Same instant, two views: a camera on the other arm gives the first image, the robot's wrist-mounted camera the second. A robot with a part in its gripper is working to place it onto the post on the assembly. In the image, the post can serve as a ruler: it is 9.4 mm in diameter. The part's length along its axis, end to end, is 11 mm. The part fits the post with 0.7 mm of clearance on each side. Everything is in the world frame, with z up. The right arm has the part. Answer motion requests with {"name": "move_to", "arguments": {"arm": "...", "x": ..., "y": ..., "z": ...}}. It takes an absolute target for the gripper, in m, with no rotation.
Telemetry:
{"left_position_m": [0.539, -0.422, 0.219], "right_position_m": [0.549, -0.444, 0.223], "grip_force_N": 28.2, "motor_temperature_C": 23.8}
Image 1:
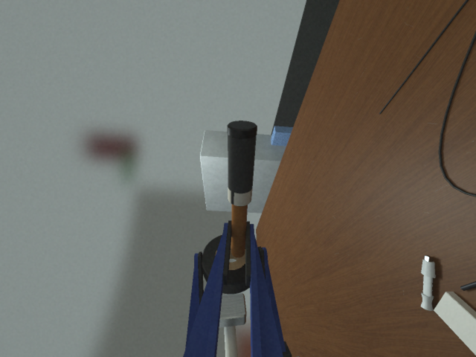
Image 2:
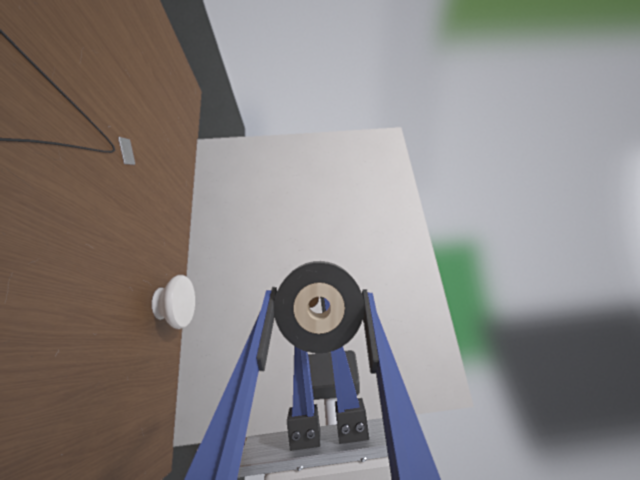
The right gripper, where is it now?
[0.549, -0.444, 0.223]
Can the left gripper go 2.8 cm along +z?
{"name": "move_to", "arguments": {"arm": "left", "x": 0.539, "y": -0.422, "z": 0.247}}
